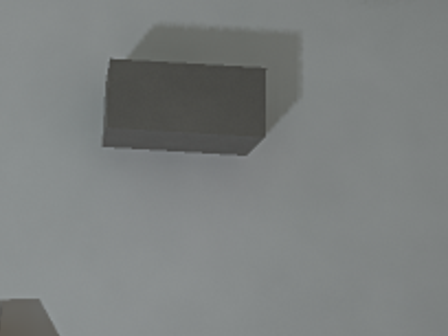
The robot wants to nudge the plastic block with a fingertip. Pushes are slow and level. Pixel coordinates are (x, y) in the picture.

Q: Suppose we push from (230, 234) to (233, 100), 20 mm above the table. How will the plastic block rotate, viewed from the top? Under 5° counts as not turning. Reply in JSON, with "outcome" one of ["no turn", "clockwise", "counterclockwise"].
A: {"outcome": "counterclockwise"}

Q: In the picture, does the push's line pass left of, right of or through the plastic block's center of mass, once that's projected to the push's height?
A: Right of it

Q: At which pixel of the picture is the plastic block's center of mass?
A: (180, 109)

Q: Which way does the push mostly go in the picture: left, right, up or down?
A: up
